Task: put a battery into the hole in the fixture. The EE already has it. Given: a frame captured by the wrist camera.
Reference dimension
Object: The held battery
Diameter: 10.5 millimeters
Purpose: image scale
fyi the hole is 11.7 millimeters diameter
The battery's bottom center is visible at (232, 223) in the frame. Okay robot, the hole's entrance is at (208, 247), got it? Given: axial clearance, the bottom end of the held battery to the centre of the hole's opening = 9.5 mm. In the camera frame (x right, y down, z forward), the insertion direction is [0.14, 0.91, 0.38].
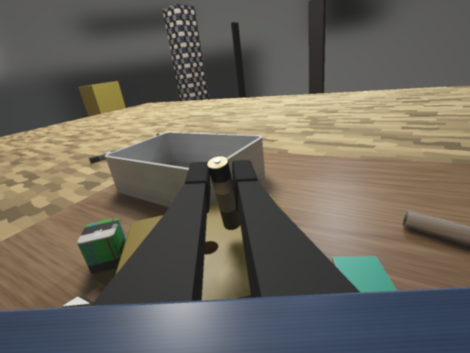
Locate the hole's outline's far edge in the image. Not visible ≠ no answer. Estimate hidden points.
(207, 241)

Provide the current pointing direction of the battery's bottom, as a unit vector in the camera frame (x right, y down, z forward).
[0.18, 0.81, 0.56]

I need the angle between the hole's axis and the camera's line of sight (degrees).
51

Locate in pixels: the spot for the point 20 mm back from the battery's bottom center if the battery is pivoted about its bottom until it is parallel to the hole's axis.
(227, 194)

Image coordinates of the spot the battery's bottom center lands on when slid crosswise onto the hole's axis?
(205, 234)

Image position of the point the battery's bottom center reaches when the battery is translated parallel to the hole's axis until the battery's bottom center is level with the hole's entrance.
(234, 236)

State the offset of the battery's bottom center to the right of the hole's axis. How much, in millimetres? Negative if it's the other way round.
16.1

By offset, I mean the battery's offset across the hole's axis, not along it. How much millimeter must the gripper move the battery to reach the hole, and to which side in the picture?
16.1 mm to the left

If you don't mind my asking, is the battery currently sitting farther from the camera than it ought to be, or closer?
farther

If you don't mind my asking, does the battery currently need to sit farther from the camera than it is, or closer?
closer

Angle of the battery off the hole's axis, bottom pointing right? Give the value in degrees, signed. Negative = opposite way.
4

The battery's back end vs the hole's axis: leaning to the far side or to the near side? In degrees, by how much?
11° to the near side

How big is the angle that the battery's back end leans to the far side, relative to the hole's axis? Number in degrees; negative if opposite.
-11
